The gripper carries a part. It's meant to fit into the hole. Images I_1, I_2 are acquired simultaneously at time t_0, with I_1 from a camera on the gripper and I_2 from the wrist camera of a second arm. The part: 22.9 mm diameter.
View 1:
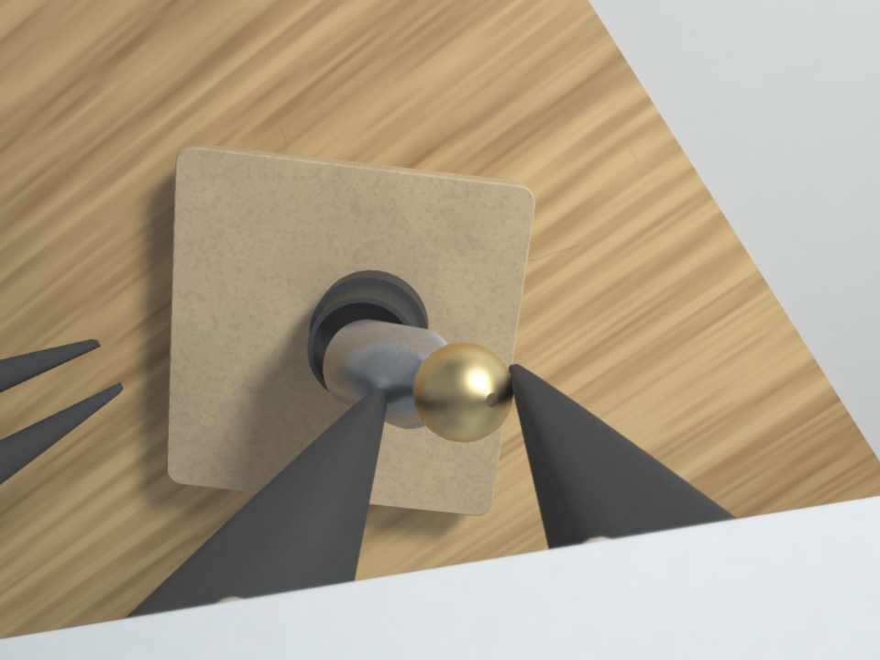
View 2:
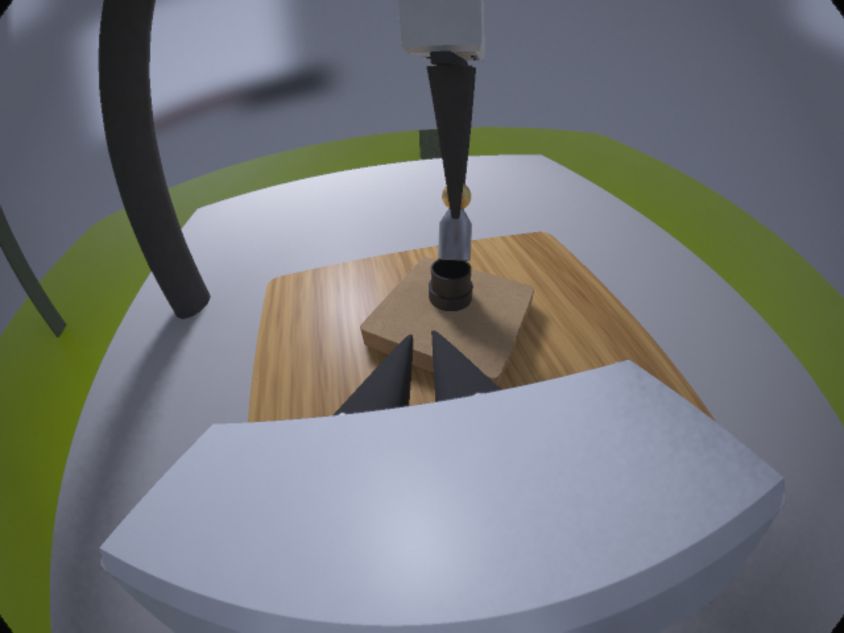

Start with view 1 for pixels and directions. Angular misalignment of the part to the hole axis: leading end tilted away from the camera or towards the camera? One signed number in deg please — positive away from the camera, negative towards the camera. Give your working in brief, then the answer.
Leading end at (364,364)
50 mm back along its center line: (477,395)
If it were straight, that would be at (338,442)
The difference has a component of 72.8 px towards the camera
At about 4.8 px/mm, that's 72.8 / 4.8 = 15.2 mm
Its tail end leans asin(15.2 / 50) = 18° that way, so its leading end points away from the camera
So: +18

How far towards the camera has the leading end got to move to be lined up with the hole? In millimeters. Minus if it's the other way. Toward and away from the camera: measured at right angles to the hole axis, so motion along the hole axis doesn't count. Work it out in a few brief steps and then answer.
View 1: leading end at (364,364), hole at (362,351)
View 2: leading end at (454,260), hole at (451,267)
Let g be the gap along the axis, d the offset away from view 1's camera, and s the offset to the right in view 1
s ≈ 1.5 mm
In view 1 it looks 3.0 mm out along the axis: 0.3 g + 0.95 d - 0.01 s = 3.0
In view 2 it looks 5.4 mm out along the axis: 0.82 g - 0.33 d + 0.46 s = 5.4
Solving: g = 6.2 mm, d = 1.2 mm
So: +1.2

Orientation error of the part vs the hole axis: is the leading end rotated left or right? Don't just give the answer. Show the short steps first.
Leading end at (364,364)
50 mm back along its center line: (477,395)
If it were straight, that would be at (338,442)
The difference has a component of 117.5 px right
At about 5.09 px/mm, that's 117.5 / 5.09 = 23.1 mm
Its tail end leans asin(23.1 / 50) = 28° that way, so its leading end points left
So: left

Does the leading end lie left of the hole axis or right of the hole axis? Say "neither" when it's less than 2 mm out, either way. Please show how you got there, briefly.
Leading end at (364,364), hole at (362,351)
Gap along the axis ≈ 6.2 mm
Pushed straight in, it lands at (366,357)
Its miss has a component of 5.8 px right
Scale that way ≈ 3.89 px/mm
Offset = 5.8 / 3.89 = 1.5 mm
So: neither
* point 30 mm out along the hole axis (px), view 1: (349,389)
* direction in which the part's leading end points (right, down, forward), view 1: [-0.53, -0.09, 0.84]
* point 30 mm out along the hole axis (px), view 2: (451,229)
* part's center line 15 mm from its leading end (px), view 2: (455,238)
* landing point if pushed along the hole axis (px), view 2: (453,267)
